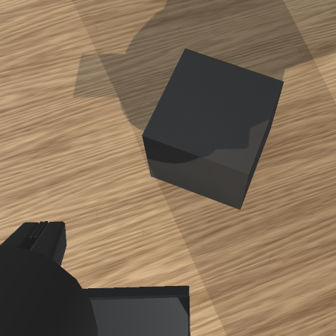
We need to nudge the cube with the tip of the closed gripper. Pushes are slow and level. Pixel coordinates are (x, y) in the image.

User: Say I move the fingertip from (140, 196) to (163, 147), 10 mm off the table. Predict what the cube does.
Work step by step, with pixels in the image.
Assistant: In the image, it goes mostly up.
The center of mass is at (213, 131). Projected to the push's height, it's at (212, 145).
The push's line passes left of the center of mass.
Pushing up, left of the center of mass, turns it clockwise.
Answer: It slides, and turns clockwise by about 20° (seen from above).
